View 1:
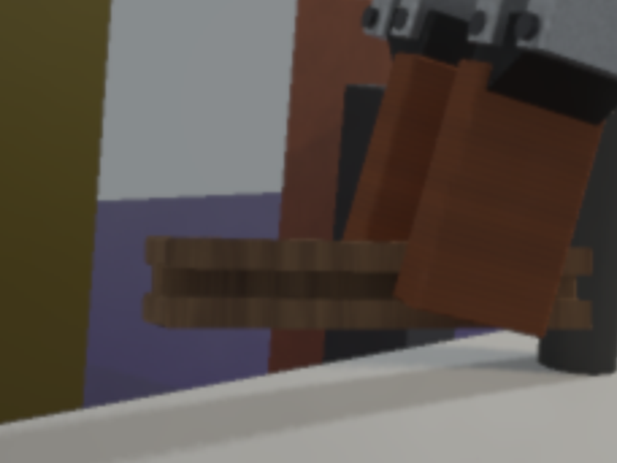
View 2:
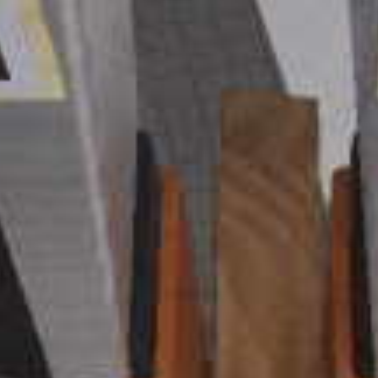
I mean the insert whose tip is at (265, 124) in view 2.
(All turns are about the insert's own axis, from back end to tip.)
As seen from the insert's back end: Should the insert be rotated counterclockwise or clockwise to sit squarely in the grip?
counterclockwise
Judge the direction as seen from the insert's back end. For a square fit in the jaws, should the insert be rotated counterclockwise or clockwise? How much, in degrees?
counterclockwise, 9°
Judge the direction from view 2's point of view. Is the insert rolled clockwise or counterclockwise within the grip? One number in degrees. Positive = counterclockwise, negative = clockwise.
-9
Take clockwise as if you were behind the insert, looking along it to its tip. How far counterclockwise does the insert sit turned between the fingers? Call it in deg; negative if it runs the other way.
-9
